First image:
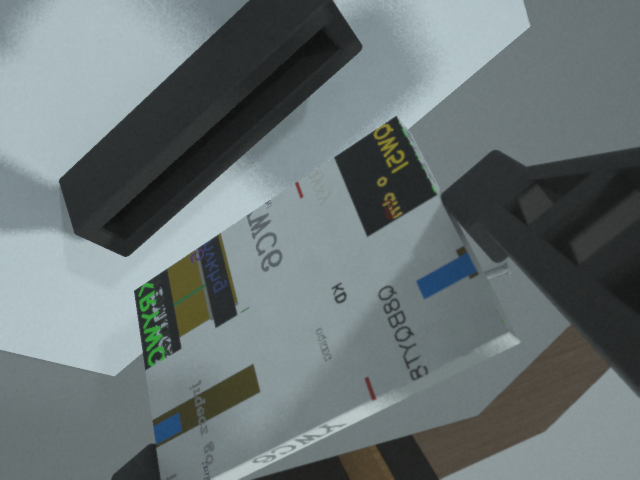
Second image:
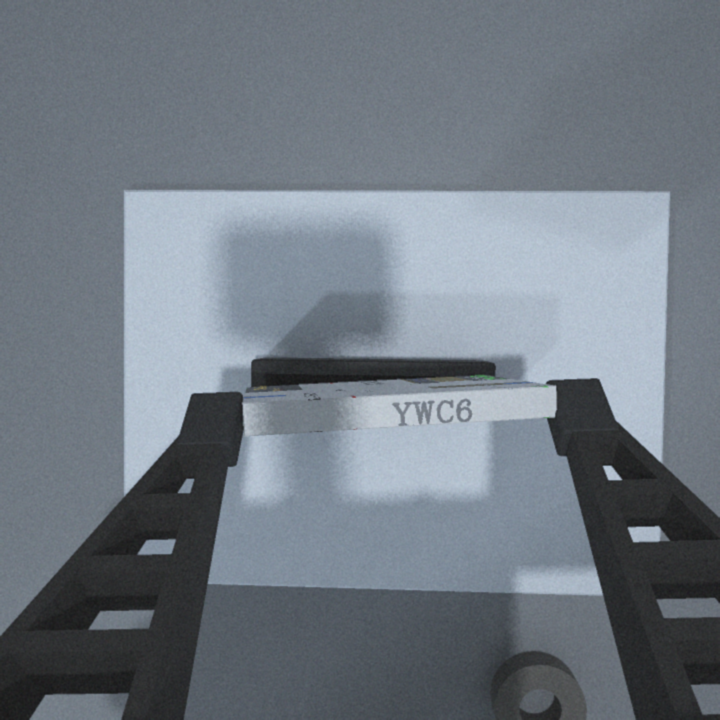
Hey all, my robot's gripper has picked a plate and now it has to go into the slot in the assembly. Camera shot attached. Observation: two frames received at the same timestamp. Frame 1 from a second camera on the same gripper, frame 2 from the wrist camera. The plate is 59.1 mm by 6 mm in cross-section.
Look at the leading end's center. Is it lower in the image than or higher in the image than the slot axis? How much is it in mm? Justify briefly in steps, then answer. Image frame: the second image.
Leading end at [370, 393], slot at [372, 387]
Gap along the axis ≈ 22.5 mm
Pushed straight in, it lands at [372, 386]
Its miss has a component of 1.0 px toward the top of the picture
Scale that way ≈ 3.6 px/mm
Offset = 1.0 / 3.6 = 0.3 mm
Answer: 0.3 mm higher

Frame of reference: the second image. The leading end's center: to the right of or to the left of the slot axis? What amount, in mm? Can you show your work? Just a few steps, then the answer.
Leading end at [370, 393], slot at [372, 387]
Gap along the axis ≈ 22.5 mm
Pushed straight in, it lands at [372, 386]
Its miss has a component of 0.5 px right
Scale that way ≈ 3.6 px/mm
Offset = 0.5 / 3.6 = 0.1 mm
Answer: 0.1 mm right

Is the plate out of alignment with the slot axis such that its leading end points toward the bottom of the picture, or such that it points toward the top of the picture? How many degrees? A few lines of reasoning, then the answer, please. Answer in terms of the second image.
Leading end at [370, 393]
30 mm back along its center line: [395, 405]
If it were straight, that would be at [365, 406]
The difference has a component of 0.6 px toward the top of the picture
At about 5.04 px/mm, that's 0.6 / 5.04 = 0.1 mm
Its back end leans asin(0.1 / 30) = 0° that way
Answer: 0°

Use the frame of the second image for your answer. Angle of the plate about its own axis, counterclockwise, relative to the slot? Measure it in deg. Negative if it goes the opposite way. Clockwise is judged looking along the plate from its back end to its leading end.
3

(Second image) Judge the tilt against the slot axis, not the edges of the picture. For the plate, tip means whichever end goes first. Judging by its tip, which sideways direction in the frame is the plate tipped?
Left

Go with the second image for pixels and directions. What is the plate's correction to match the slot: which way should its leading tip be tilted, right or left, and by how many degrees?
Right, 11 degrees
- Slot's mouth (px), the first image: [219, 141]
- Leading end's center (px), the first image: [263, 216]
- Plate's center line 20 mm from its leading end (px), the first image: [292, 313]
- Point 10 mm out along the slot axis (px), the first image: [237, 172]
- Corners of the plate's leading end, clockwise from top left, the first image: [133, 289], [395, 114], [410, 132], [156, 298]
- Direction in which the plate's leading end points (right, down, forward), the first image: [-0.29, -0.80, 0.53]
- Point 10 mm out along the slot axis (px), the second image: [371, 390]
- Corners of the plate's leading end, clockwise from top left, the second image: [246, 387], [486, 375], [486, 399], [247, 412]
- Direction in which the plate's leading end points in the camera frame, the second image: [-0.15, -0.03, 0.99]
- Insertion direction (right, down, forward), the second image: [0.05, -0.03, 1.00]
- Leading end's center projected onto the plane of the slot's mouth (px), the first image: [219, 142]

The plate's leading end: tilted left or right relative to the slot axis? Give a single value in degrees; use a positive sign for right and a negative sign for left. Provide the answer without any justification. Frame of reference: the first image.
11
